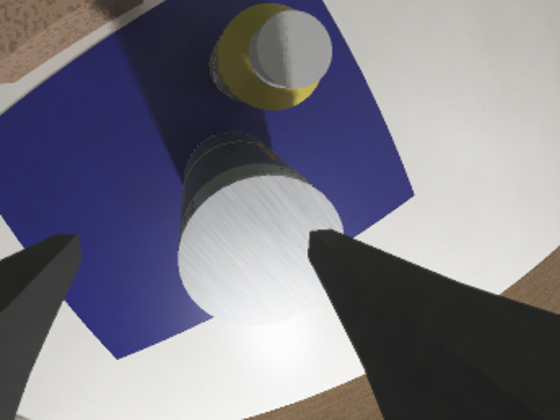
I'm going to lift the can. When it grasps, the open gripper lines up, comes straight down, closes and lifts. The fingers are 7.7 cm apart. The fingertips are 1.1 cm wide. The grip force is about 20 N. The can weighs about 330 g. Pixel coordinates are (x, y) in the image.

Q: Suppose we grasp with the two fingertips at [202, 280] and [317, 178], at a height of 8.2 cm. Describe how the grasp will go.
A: It's held firmly, and lifts cleanly.
